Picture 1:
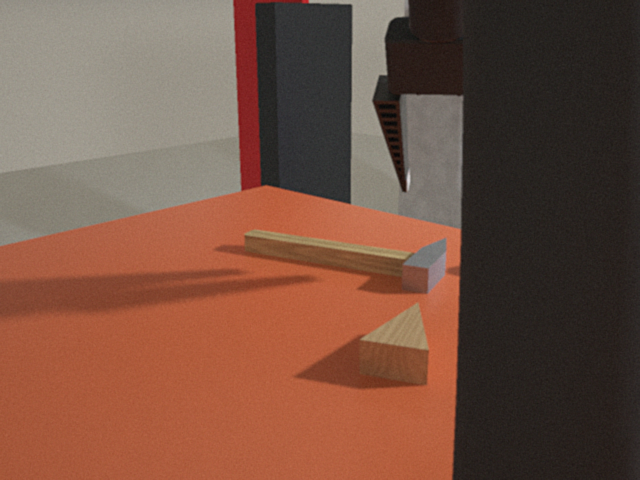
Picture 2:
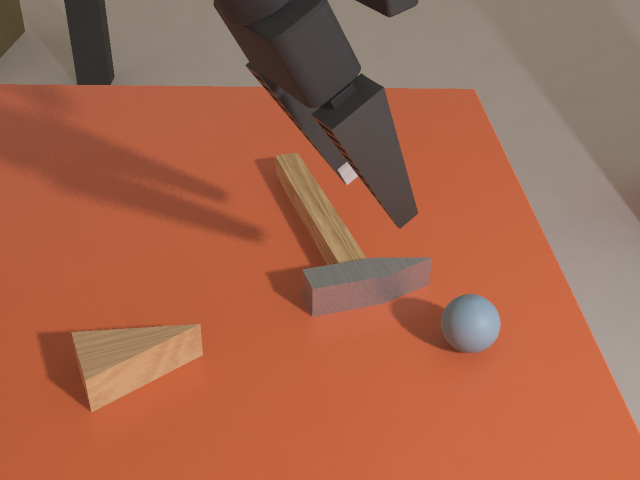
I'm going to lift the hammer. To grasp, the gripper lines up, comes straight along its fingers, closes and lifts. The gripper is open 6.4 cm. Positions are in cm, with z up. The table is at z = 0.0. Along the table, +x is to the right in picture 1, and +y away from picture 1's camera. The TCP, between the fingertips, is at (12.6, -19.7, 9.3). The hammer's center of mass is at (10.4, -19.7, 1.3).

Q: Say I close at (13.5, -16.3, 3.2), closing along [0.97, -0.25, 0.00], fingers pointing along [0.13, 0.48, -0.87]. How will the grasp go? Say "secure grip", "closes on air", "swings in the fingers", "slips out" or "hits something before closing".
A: closes on air
